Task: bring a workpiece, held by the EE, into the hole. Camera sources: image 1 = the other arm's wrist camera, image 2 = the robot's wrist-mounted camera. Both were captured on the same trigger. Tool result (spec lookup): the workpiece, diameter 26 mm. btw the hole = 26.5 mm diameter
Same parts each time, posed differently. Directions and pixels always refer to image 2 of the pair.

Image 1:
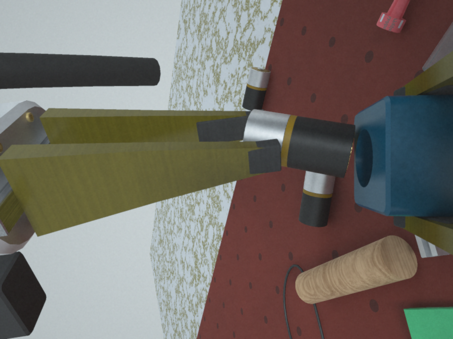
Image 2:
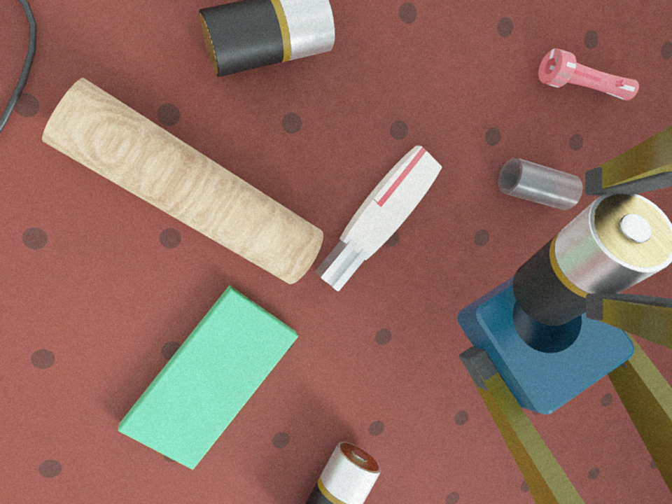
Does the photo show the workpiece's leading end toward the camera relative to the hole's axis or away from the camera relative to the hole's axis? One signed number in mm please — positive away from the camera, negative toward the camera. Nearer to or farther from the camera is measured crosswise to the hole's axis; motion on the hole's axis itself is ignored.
-0.1
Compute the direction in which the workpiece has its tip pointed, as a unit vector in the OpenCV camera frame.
[-0.13, 0.42, 0.90]

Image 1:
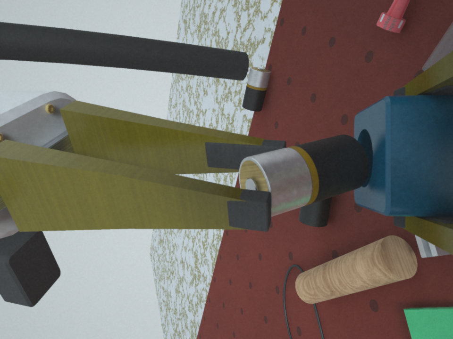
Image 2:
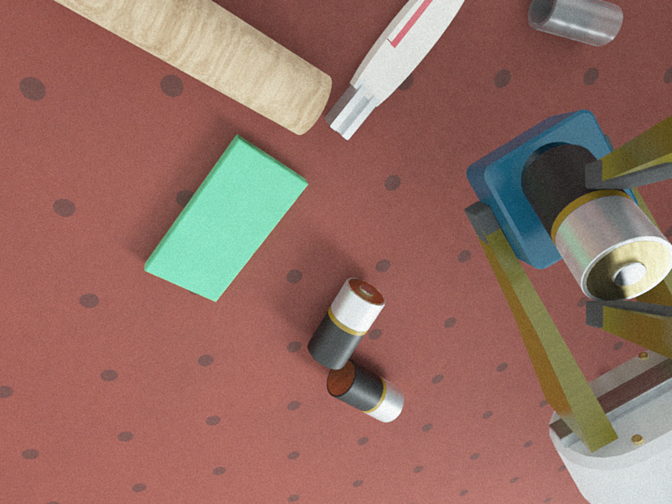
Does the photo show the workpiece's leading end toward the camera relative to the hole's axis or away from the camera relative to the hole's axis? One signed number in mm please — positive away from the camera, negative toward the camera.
-2.6
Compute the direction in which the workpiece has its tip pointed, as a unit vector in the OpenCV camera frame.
[-0.08, -0.66, 0.74]

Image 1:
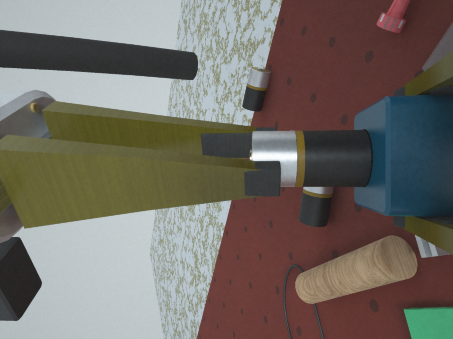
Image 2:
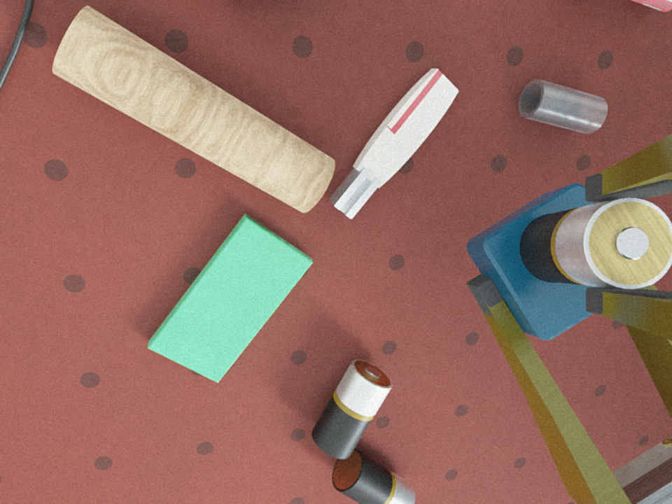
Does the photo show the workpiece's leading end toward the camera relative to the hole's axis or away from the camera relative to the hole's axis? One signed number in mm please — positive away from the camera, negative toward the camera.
-0.1
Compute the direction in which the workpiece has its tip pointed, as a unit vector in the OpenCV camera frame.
[0.00, 0.02, 1.00]

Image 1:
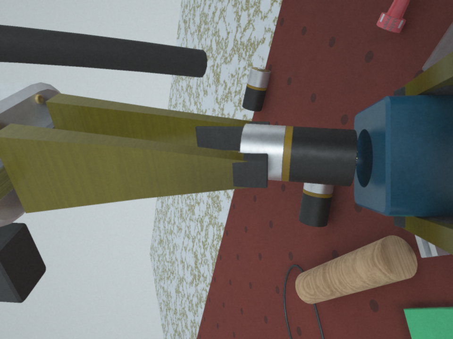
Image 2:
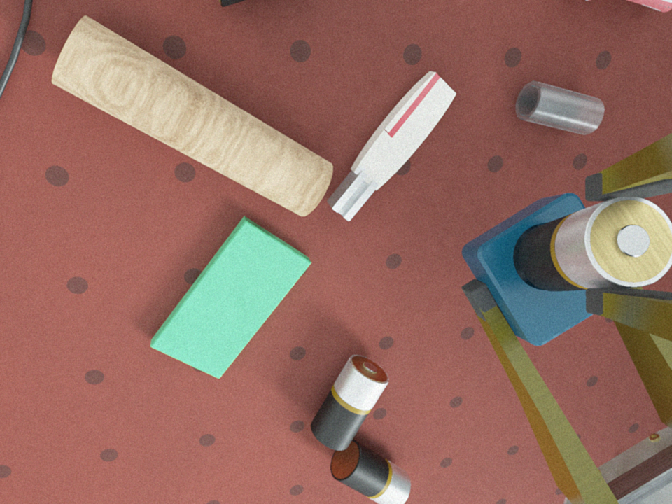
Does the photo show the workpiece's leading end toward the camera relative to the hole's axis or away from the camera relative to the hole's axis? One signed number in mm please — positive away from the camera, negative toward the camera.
+0.1
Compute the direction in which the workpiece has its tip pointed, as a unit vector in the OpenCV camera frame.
[-0.02, 0.10, 0.99]
